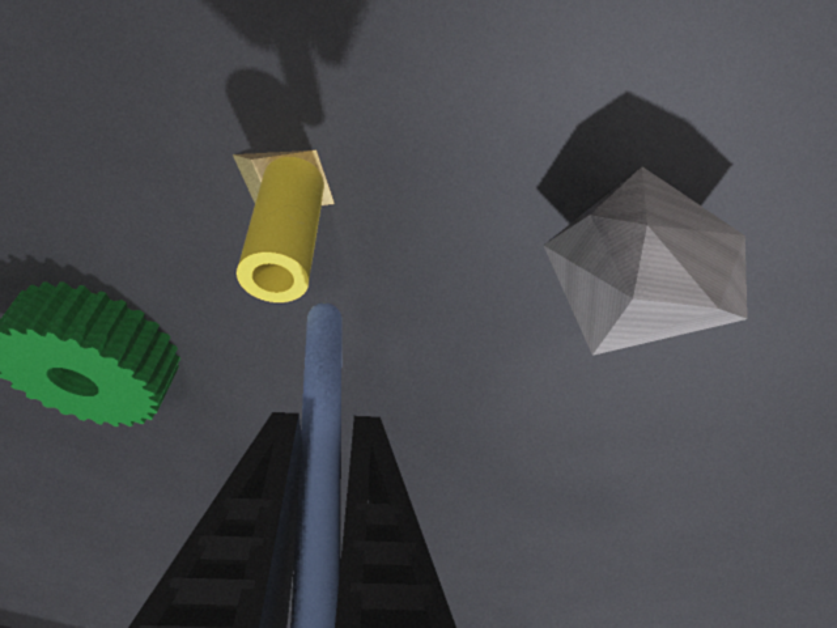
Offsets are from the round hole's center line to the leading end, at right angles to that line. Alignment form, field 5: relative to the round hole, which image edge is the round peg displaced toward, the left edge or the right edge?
Right edge

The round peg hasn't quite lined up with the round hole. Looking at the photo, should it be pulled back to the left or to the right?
It should be pulled back to the left.

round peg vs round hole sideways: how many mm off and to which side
7.5 mm, right

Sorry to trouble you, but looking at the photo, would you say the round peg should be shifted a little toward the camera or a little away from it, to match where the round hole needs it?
toward

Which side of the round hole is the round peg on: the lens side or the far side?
the far side

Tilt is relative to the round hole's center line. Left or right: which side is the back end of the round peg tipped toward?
Right

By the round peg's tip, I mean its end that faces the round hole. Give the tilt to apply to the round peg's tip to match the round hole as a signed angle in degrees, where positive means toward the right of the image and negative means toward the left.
+4.4°
